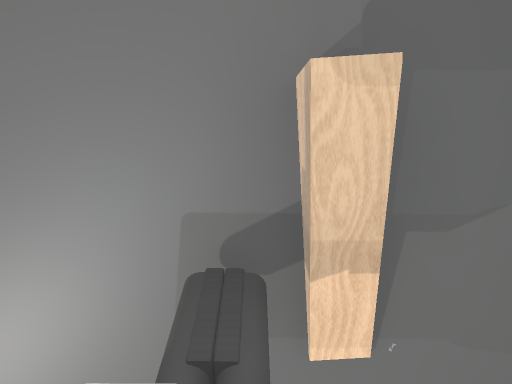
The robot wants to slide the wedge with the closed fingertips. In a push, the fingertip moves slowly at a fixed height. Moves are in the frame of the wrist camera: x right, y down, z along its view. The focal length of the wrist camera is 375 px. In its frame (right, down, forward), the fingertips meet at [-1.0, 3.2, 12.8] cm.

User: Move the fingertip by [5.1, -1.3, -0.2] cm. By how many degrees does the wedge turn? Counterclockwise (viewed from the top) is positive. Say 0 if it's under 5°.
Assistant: 39

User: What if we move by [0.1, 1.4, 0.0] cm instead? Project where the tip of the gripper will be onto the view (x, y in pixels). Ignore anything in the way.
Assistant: [227, 328]
